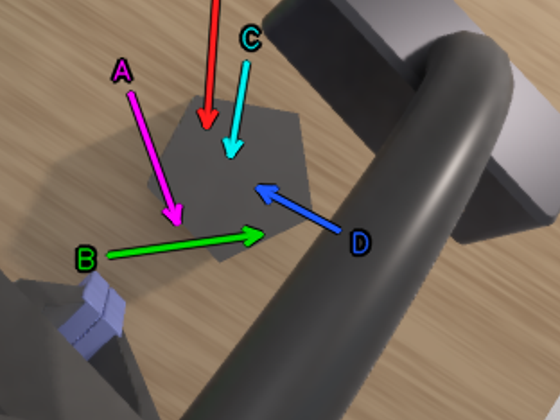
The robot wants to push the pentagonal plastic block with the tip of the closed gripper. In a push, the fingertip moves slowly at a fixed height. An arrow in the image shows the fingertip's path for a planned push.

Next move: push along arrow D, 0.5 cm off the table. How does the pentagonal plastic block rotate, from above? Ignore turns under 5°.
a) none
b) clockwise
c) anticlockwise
a
